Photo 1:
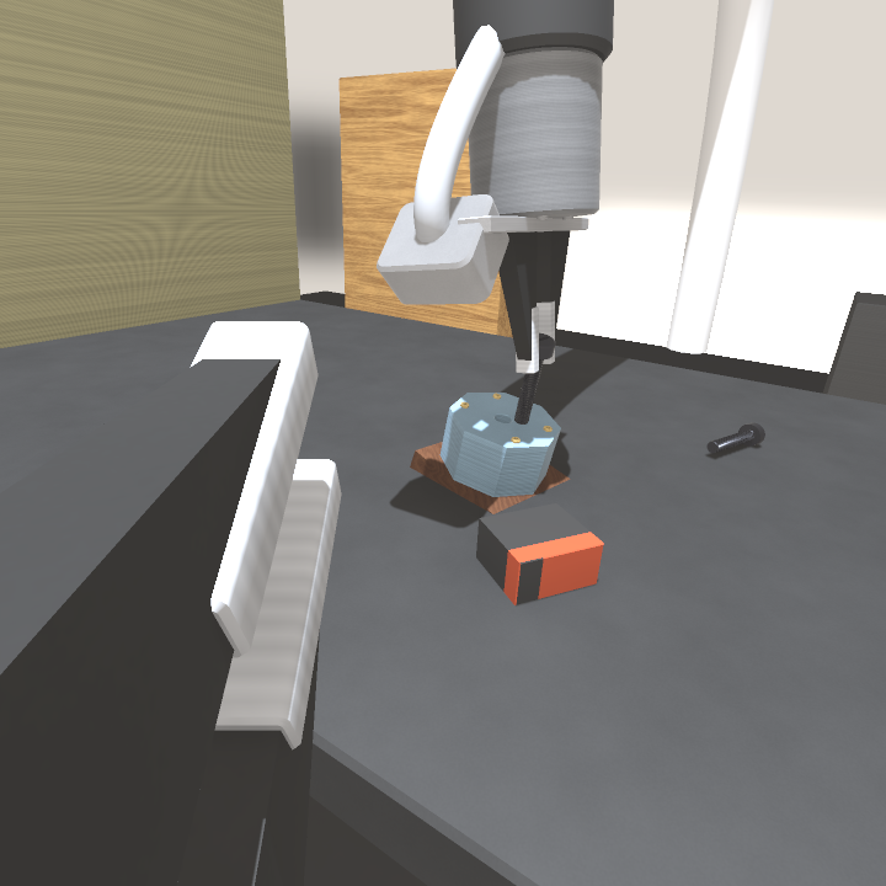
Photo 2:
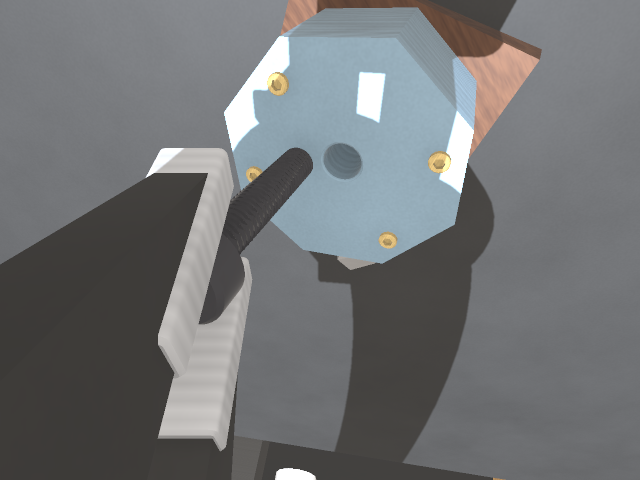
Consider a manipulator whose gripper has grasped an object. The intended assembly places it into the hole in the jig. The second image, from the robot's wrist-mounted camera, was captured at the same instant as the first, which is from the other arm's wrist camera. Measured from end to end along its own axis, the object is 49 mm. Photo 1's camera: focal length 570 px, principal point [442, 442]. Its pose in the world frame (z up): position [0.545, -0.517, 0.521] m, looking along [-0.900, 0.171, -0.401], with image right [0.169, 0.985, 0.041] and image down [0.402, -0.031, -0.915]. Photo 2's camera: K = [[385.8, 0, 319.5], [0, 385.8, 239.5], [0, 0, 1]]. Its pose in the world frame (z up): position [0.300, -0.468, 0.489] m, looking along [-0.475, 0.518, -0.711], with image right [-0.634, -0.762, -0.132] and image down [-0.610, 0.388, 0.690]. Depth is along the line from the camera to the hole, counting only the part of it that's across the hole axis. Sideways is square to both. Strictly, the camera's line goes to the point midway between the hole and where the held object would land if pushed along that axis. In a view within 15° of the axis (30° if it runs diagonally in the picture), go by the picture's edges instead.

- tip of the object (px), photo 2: [298, 162]
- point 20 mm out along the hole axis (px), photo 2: [314, 209]
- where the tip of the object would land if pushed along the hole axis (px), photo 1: [519, 425]
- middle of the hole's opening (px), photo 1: [503, 418]
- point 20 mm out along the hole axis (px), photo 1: [511, 386]
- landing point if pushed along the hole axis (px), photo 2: [302, 157]
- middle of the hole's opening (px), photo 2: [341, 163]
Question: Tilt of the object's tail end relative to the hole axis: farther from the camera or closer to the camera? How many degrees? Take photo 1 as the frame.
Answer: closer, 7°
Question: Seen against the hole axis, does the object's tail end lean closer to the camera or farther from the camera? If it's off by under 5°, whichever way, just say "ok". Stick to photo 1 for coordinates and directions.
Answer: closer
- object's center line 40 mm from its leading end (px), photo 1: [536, 356]
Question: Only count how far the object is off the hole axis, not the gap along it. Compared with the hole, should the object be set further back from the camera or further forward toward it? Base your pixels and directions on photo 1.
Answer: Further back
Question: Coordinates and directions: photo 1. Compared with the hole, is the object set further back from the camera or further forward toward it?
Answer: Further forward
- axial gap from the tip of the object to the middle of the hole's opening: 3 mm
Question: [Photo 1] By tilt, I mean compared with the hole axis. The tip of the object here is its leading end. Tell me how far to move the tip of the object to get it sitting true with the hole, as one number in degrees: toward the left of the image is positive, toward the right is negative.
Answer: 2°
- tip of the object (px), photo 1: [521, 420]
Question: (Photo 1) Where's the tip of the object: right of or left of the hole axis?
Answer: right
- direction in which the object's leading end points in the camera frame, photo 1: [-0.11, 0.78, 0.62]
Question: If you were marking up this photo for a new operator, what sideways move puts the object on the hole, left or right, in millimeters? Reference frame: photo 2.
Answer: Right, 9 mm
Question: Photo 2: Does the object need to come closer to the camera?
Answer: Yes.
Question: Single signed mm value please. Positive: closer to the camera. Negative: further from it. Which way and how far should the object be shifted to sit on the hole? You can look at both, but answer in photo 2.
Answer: 5
